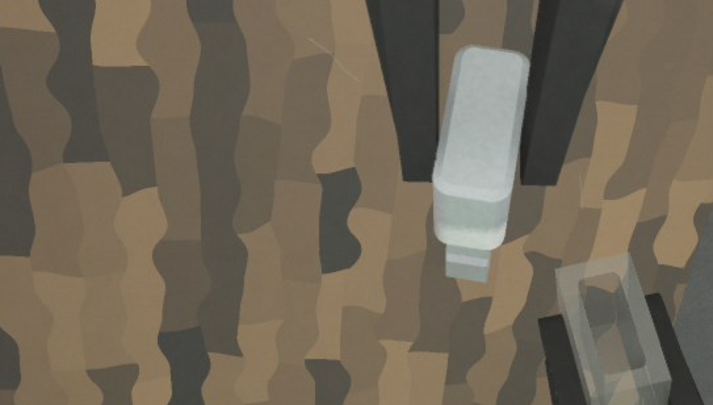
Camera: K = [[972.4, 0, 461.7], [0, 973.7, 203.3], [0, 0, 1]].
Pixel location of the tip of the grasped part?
(473, 234)
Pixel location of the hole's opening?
(611, 322)
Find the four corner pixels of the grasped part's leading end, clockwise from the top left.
(460, 187), (500, 193), (486, 282), (445, 276)
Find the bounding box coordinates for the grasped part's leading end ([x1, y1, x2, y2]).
[445, 187, 500, 282]
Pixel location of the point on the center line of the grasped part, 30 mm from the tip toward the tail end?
(480, 145)
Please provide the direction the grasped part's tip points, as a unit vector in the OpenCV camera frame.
[-0.02, 0.39, 0.92]
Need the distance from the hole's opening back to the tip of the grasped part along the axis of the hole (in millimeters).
13 mm
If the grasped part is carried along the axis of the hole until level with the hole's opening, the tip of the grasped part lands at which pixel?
(482, 273)
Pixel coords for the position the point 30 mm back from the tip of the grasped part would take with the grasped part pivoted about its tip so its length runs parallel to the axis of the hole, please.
(446, 118)
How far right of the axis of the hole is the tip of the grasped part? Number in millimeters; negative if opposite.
-19
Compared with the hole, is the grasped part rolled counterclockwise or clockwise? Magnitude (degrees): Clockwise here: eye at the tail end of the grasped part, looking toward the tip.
Clockwise, 20.4°
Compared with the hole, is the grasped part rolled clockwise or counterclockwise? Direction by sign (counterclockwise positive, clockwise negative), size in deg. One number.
-20.4
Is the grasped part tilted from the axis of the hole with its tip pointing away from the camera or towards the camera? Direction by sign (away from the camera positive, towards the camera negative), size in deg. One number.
8.5
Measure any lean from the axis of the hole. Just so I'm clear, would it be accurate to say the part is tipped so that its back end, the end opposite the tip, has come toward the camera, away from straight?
Yes
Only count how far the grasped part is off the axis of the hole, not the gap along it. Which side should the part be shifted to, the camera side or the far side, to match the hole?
The camera side, 11 mm.
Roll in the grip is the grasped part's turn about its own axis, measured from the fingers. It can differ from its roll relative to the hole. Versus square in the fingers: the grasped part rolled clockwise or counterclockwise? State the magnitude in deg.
Clockwise, 7.6°
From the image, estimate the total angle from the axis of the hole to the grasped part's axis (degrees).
11.4°
